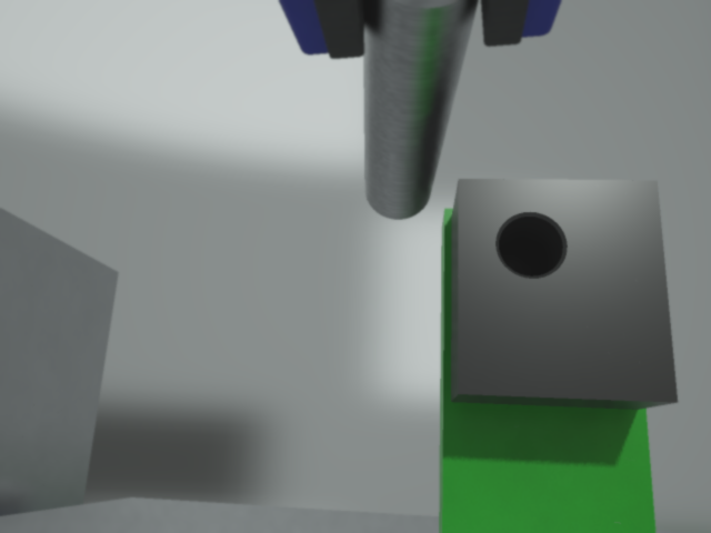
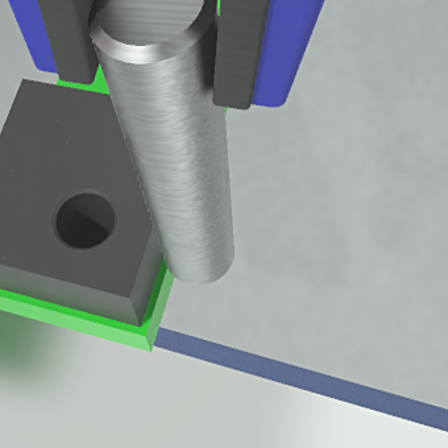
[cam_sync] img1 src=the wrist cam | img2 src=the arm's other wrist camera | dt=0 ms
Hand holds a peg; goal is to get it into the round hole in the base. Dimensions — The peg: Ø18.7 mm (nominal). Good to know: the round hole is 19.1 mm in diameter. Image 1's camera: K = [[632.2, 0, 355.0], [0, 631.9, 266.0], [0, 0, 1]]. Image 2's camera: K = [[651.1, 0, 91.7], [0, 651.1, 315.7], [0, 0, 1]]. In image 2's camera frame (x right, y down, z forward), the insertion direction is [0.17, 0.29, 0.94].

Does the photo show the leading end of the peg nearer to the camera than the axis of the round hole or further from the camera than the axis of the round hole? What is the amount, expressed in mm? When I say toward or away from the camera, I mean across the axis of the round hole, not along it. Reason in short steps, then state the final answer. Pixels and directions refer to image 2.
Image 2: leading end at [199, 254], round hole at [84, 218]
Image 1: leading end at [397, 190], round hole at [531, 244]
Let g be the gap along the axis, d the offset away from image 2's camera, and s the offset to the right in image 2
s ≈ 29.5 mm
In image 2 it looks -21.0 mm out along the axis: 0.46 g + 0.87 d - 0.14 s = -21.0
In image 1 it looks -4.8 mm out along the axis: 0.36 g - 0.45 d - 0.82 s = -4.8
Solving: g = 17.8 mm, d = -28.8 mm
So: Nearer, 28.8 mm
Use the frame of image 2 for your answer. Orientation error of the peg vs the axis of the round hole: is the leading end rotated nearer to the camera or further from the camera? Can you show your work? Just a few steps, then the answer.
Leading end at [199, 254]
50 mm back along its center line: [179, 155]
If it were straight, that would be at [195, 158]
The difference has a component of 7.0 px further from the camera
At about 4.45 px/mm, that's 7.0 / 4.45 = 1.6 mm
Its back end leans asin(1.6 / 50) = 2° that way, so its leading end points nearer to the camera
So: Nearer
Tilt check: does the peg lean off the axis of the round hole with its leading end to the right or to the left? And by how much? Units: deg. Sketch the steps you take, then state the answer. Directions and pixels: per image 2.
Leading end at [199, 254]
50 mm back along its center line: [179, 155]
If it were straight, that would be at [195, 158]
The difference has a component of 13.6 px to the left
At about 5.12 px/mm, that's 13.6 / 5.12 = 2.7 mm
Its back end leans asin(2.7 / 50) = 3° that way, so its leading end points to the right
So: Right, 3°
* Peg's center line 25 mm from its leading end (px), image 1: [402, 151]
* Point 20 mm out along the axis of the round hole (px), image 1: [545, 221]
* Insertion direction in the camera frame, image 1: [0.08, 0.28, 0.96]
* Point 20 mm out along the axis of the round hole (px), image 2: [71, 188]
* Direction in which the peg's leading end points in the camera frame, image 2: [0.23, 0.31, 0.92]
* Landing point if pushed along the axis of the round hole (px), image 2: [200, 277]
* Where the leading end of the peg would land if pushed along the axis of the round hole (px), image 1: [398, 212]
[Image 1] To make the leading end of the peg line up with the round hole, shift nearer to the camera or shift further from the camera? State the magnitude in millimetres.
Nearer, 0.2 mm
